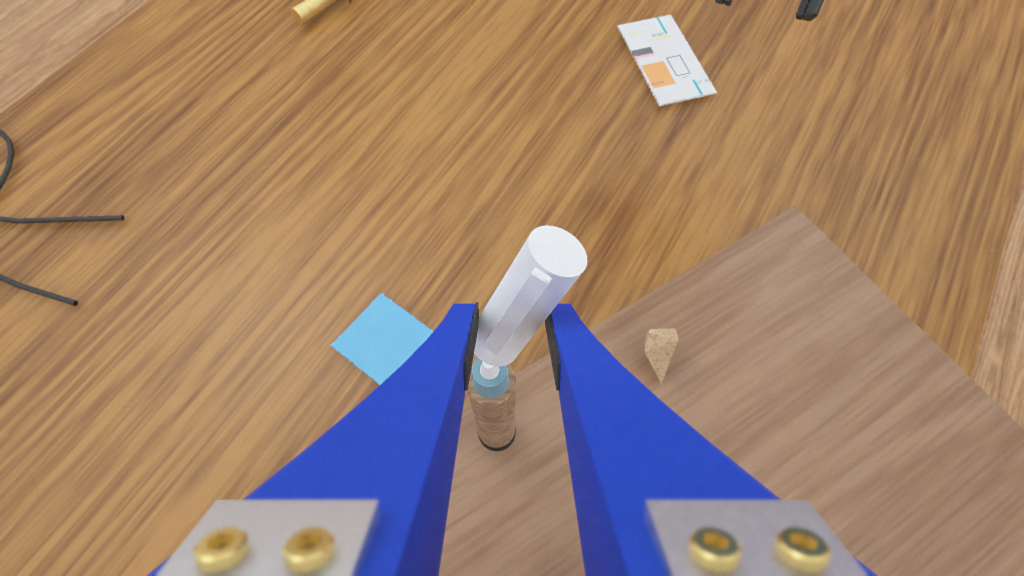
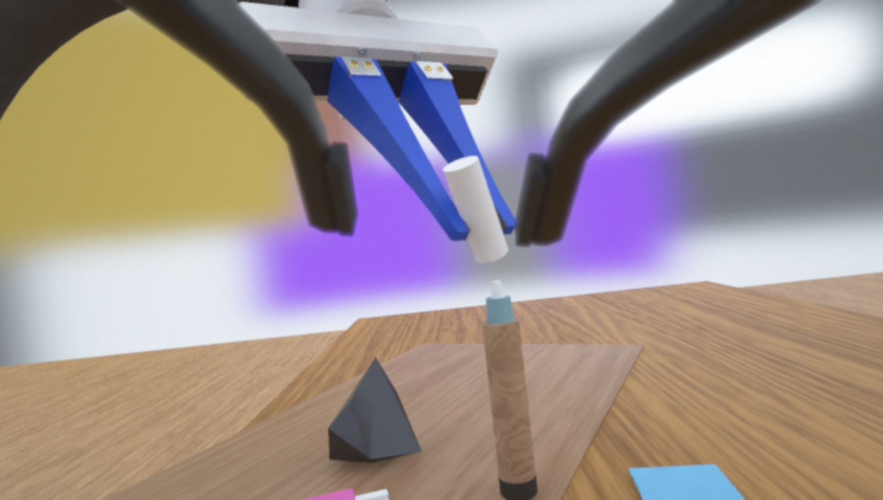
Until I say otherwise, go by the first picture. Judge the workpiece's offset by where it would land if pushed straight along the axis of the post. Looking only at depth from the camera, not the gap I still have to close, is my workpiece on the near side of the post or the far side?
It's on the far side.
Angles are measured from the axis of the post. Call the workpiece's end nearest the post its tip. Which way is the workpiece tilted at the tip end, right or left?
Left
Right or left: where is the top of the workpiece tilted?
right
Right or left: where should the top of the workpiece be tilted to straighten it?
left
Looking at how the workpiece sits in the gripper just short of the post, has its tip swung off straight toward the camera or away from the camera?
Its tip has swung 9° toward the camera.
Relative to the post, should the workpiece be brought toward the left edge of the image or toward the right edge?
It should be brought toward the left edge.
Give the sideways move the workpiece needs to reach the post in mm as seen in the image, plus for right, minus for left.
-2 mm
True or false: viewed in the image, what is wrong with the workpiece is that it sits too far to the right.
True
